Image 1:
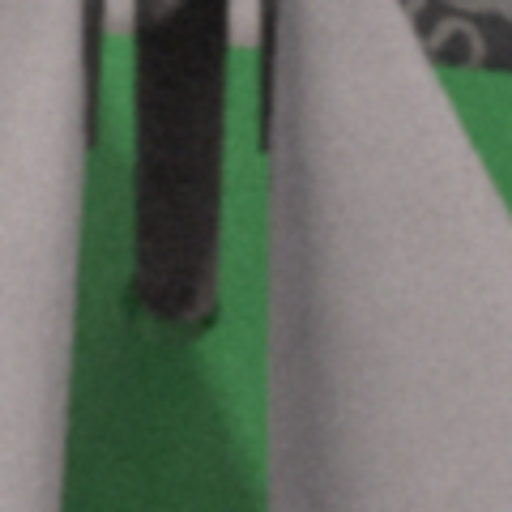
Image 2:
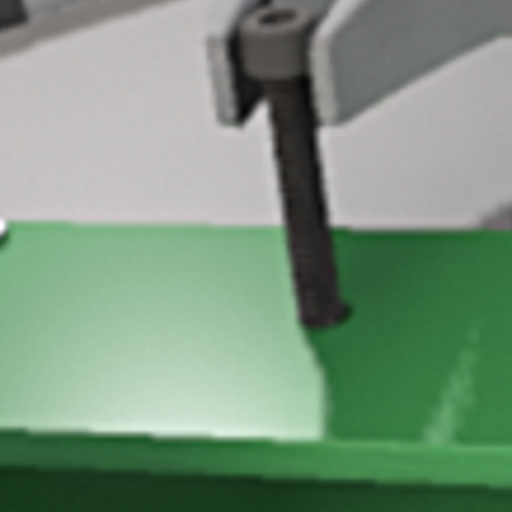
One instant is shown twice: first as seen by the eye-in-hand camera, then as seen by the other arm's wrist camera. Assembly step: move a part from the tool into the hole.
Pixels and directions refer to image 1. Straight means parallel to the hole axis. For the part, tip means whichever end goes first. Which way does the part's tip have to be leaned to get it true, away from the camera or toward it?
Toward

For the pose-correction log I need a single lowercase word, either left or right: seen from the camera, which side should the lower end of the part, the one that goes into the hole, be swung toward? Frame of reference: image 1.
left

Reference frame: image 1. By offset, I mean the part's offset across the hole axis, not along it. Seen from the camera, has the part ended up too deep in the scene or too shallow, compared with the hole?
Too deep
